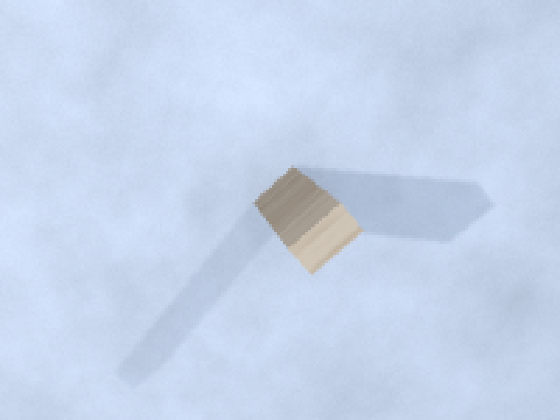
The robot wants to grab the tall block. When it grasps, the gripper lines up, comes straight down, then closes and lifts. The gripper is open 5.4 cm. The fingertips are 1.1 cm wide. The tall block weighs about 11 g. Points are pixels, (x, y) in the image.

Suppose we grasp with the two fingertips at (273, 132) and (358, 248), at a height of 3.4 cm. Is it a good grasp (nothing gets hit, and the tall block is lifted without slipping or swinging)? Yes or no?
Yes
